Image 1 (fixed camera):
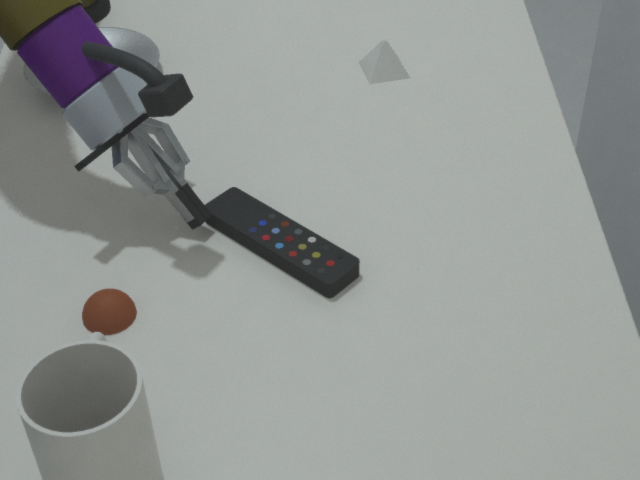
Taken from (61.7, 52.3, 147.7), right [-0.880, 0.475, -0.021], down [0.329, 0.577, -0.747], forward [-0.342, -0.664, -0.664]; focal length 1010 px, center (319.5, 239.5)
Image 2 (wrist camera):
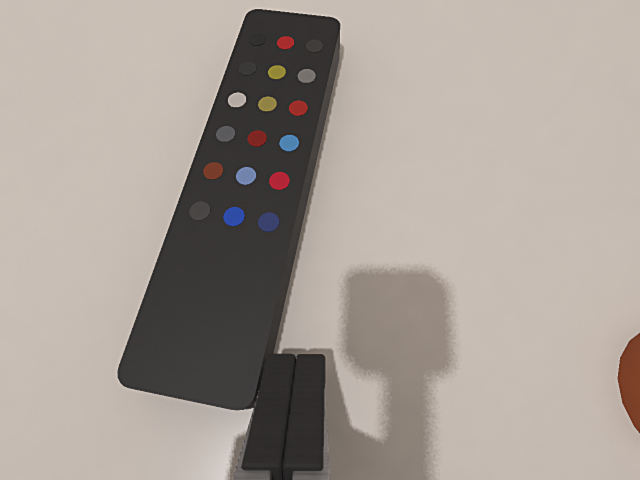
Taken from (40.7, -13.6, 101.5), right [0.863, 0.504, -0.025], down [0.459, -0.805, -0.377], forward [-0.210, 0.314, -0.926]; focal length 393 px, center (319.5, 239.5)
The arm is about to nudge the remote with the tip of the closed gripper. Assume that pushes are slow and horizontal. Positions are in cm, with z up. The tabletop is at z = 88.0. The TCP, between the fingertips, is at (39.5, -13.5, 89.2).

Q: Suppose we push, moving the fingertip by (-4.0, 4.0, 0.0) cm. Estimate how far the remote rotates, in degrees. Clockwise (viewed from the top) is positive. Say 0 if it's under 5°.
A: 16

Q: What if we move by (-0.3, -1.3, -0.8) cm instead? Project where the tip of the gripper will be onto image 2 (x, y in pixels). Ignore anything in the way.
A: (266, 411)

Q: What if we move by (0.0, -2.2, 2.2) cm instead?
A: (239, 457)
